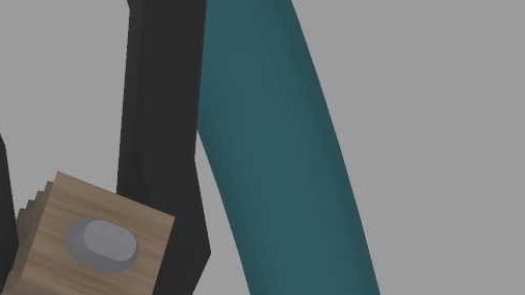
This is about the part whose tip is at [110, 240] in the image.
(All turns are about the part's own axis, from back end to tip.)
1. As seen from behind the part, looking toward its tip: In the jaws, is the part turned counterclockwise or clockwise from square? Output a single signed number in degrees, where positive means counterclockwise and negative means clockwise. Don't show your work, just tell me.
+18
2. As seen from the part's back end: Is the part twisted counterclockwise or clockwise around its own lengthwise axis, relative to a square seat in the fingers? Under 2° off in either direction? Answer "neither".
counterclockwise
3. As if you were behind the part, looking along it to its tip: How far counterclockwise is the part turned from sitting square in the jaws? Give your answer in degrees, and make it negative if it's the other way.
+18
